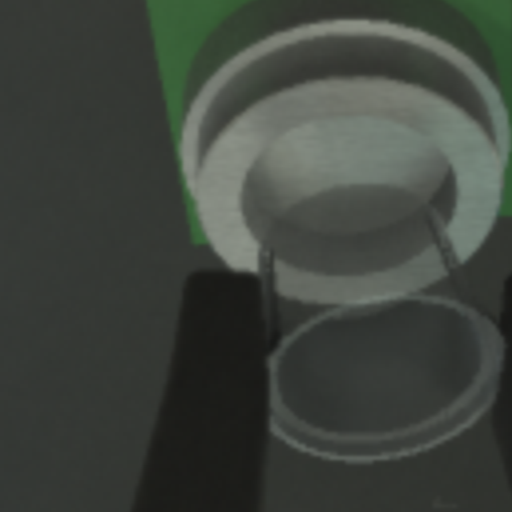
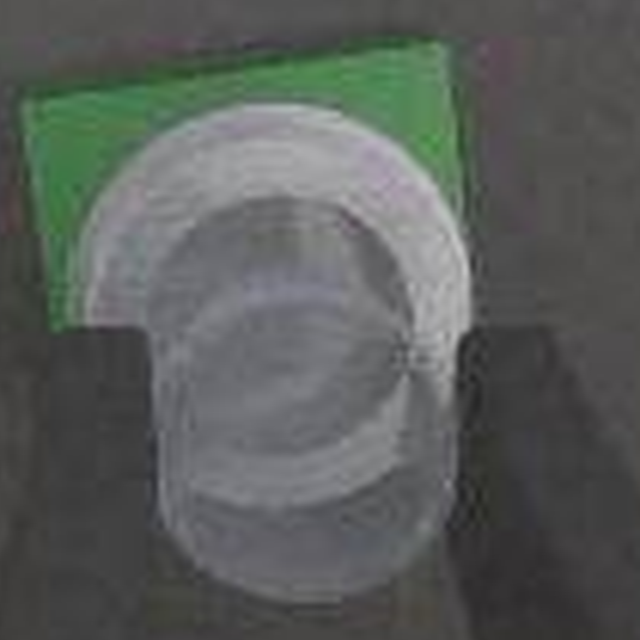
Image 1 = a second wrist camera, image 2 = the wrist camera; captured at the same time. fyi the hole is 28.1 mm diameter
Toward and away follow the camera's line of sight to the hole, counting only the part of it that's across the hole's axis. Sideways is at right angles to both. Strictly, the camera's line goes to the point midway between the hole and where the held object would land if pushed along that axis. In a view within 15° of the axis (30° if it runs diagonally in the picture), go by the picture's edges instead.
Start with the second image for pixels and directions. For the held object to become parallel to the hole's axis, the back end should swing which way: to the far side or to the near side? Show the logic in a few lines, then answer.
Leading end at (298, 383)
20 mm back along its center line: (301, 445)
If it were straight, that would be at (326, 450)
The difference has a component of 13.5 px to the near side
At about 10.7 px/mm, that's 13.5 / 10.7 = 1.3 mm
Its back end leans asin(1.3 / 20) = 4° that way, so its leading end points to the far side
Answer: far side

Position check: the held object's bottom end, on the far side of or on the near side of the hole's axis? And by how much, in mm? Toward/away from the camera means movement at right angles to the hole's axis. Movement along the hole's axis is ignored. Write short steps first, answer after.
The second image: leading end at (298, 383), hole at (279, 327)
The first image: leading end at (352, 253), hole at (348, 199)
Let g be the gap along the axis, d the offset away from the second image's camera, and s the offset to the right in the second image
s ≈ -0.5 mm
In the second image it looks 5.7 mm out along the axis: 0.3 g + 0.96 d = 5.7
In the first image it looks 6.6 mm out along the axis: 0.68 g - 0.7 d + 0.21 s = 6.6
Solving: g = 12.1 mm, d = 2.2 mm
Answer: 2.2 mm to the far side

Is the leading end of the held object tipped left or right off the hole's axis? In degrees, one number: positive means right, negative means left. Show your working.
Leading end at (298, 383)
20 mm back along its center line: (301, 445)
If it were straight, that would be at (326, 450)
The difference has a component of 21.3 px left
At about 11.17 px/mm, that's 21.3 / 11.17 = 1.9 mm
Its back end leans asin(1.9 / 20) = 5° that way, so its leading end points right
Answer: 5
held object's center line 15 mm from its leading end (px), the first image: (374, 346)
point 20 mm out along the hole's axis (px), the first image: (358, 313)
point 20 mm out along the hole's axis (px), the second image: (304, 385)
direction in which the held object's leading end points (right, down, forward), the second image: [0.10, -0.17, 0.98]
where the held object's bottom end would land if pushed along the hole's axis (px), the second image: (283, 348)
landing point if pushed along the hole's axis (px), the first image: (346, 186)
